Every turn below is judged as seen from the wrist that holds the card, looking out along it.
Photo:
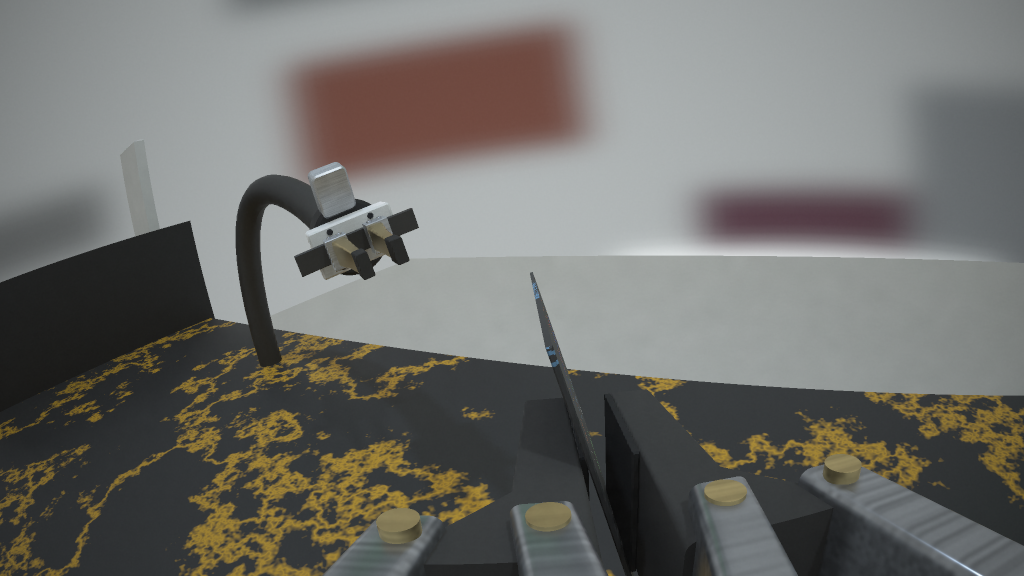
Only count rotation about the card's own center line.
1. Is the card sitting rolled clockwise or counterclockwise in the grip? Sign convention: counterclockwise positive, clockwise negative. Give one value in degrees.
15
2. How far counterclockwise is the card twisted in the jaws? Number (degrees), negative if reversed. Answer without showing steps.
15
